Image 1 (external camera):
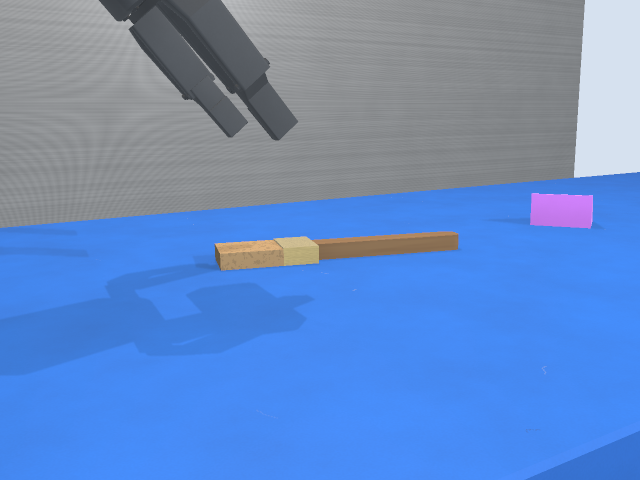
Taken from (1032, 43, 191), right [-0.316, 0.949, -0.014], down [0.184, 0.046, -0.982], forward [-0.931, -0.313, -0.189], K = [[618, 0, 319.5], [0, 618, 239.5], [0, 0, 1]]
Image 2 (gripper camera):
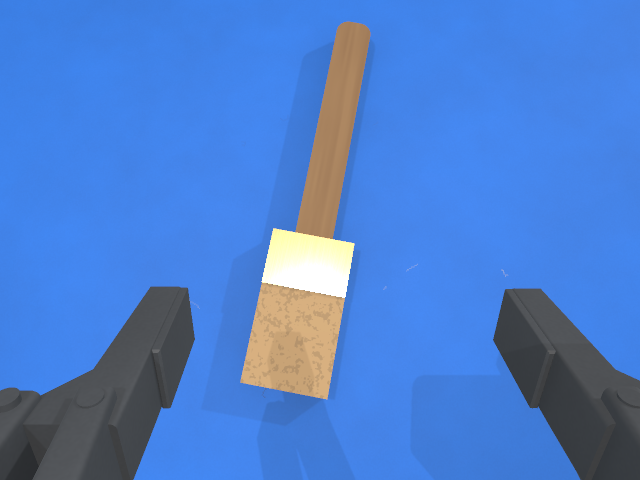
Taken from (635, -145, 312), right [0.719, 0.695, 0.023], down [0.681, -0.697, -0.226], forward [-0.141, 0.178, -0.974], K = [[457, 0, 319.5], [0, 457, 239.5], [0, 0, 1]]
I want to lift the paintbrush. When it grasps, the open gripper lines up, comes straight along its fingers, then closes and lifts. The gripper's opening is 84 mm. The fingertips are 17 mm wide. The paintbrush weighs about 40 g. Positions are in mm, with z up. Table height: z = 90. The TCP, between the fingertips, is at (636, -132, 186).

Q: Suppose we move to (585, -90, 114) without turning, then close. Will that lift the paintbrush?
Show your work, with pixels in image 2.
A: Open fingertips: (224, 179) and (406, 181)
Their height above the table: 24 mm
Way in: clear.
Between the pads: nothing. They close 8 mm short of it.
Answer: No.

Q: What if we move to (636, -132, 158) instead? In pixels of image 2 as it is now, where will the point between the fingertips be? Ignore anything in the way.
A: (340, 318)

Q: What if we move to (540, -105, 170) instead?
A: (193, 65)
